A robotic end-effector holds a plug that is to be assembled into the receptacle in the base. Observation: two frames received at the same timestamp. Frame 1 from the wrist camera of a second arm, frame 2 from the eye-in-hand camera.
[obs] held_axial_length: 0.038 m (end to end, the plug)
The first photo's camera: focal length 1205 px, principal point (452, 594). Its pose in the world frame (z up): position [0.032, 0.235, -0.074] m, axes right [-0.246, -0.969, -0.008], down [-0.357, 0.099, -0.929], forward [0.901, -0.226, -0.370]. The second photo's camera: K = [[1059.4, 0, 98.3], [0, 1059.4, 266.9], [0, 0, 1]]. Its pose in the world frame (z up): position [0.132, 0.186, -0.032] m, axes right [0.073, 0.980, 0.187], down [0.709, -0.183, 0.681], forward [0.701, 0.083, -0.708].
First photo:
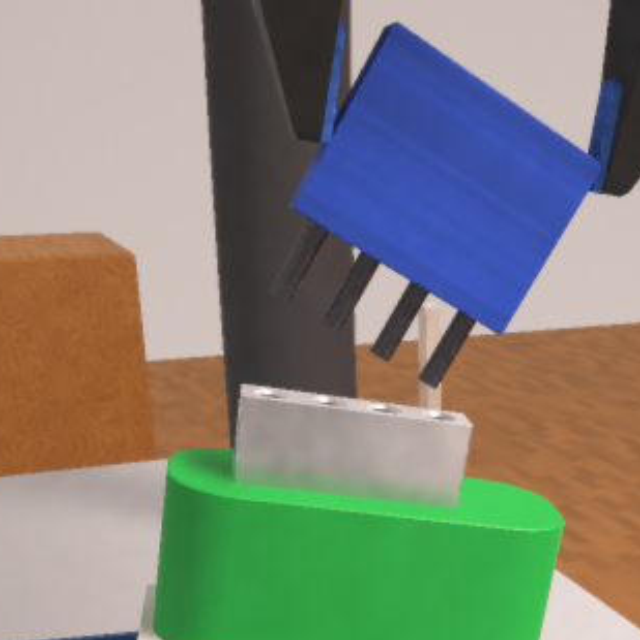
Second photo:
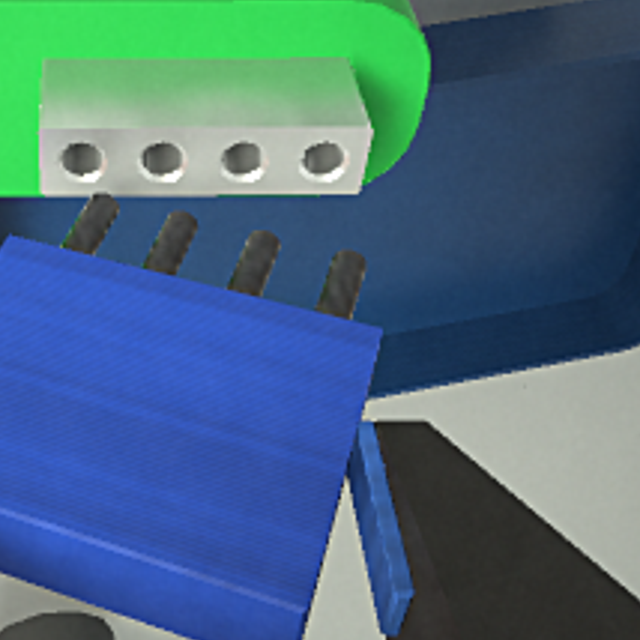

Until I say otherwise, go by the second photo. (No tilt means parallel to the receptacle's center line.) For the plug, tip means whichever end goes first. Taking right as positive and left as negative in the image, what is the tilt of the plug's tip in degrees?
22°
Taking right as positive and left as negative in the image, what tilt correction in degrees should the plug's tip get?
-22°
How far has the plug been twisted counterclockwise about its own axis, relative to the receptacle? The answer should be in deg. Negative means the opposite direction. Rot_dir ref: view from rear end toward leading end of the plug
2
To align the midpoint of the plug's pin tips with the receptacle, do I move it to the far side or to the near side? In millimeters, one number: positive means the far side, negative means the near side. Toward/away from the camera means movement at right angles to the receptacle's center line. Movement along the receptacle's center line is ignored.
-2.0
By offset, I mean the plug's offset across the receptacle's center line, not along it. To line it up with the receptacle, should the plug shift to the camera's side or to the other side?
the camera's side
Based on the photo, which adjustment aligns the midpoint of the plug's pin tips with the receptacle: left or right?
Left
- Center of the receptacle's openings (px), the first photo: (357, 405)
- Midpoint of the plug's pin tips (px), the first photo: (355, 342)
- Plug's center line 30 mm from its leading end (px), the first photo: (466, 148)
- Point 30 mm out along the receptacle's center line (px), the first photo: (389, 185)
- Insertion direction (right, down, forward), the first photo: [-0.17, 0.93, 0.34]
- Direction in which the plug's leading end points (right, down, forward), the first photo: [-0.52, 0.83, 0.22]
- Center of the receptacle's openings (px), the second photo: (203, 162)
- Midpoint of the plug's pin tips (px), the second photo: (222, 232)
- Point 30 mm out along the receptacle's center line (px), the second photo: (233, 399)
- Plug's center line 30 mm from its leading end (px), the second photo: (109, 482)
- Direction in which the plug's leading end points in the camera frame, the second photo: [0.36, -0.65, 0.67]
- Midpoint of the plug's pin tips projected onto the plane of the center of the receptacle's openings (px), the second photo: (215, 176)
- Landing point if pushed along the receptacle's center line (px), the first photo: (346, 401)
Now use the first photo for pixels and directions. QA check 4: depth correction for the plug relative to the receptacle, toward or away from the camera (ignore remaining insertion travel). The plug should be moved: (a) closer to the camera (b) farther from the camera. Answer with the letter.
a
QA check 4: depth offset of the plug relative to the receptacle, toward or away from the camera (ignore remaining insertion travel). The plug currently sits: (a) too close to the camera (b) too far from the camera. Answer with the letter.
b
